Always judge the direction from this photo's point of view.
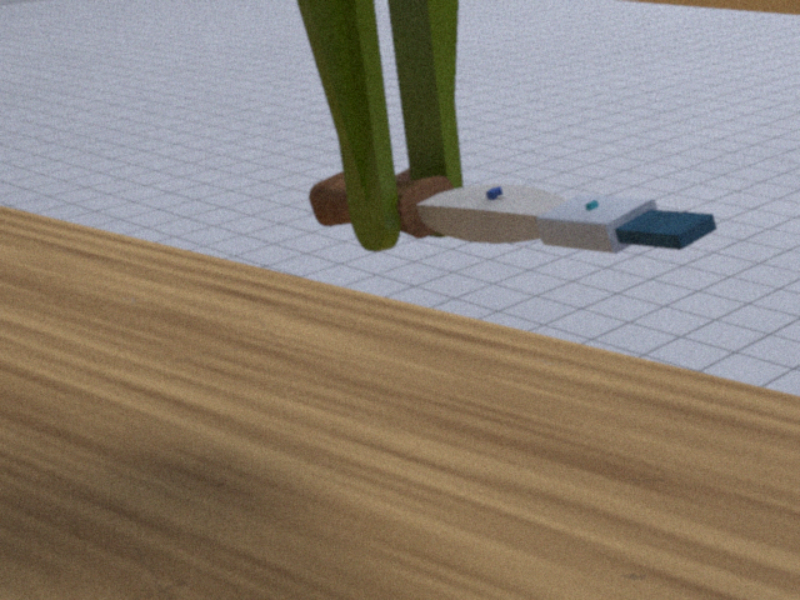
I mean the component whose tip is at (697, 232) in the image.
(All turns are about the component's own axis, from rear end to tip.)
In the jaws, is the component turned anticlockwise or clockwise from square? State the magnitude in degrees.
anticlockwise, 13 degrees
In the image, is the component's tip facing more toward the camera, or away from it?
toward
